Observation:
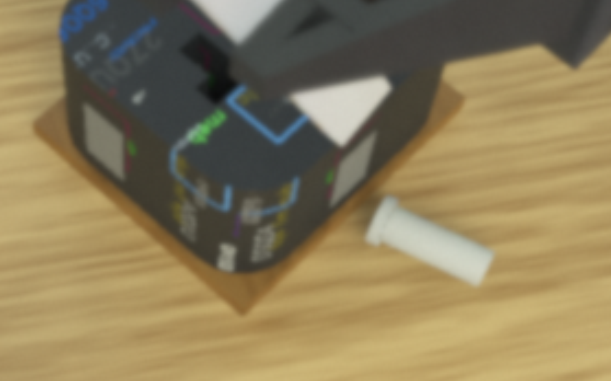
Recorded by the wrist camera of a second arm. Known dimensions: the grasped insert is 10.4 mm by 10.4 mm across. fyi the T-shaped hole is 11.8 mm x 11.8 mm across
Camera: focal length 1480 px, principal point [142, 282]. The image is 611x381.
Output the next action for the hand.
Tilt the grasped insert's top 15 degrees right and 22 degrees away from the camera, pivoting on its bottom. Move the grasped insert 19.3 mm left and 19.4 mm away from the camera. Then slide it straight in.
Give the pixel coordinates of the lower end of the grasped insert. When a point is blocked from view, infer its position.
[339, 96]
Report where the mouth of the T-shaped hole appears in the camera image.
[214, 62]
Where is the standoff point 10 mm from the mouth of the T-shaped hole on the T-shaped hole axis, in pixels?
[217, 26]
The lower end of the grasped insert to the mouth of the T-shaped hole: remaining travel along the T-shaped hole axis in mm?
24.8 mm
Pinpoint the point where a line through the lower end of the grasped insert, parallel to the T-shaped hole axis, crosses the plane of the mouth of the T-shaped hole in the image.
[320, 181]
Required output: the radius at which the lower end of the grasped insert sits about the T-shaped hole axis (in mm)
27.4 mm
